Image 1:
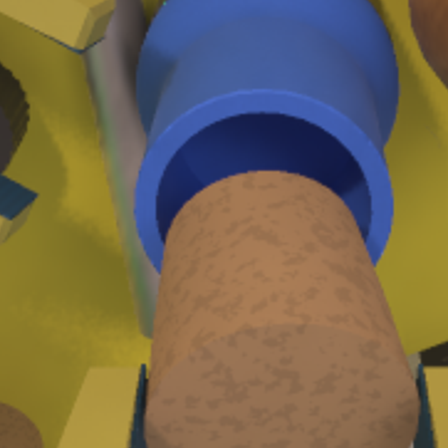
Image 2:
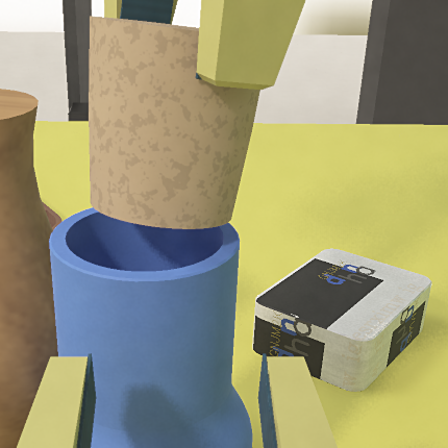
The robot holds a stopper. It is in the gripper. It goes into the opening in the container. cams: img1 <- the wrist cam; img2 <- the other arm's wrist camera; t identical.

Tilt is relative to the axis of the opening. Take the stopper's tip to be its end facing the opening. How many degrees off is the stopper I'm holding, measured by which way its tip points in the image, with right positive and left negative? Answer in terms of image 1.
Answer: -5°
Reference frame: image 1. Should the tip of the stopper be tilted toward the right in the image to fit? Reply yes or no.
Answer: yes
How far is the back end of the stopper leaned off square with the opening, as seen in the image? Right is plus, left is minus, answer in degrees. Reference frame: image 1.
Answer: 5°
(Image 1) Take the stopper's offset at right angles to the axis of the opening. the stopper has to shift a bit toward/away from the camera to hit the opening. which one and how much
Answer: toward, 3.8 mm
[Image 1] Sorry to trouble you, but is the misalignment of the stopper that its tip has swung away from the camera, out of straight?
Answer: No
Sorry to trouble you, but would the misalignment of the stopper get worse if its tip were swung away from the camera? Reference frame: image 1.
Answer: No
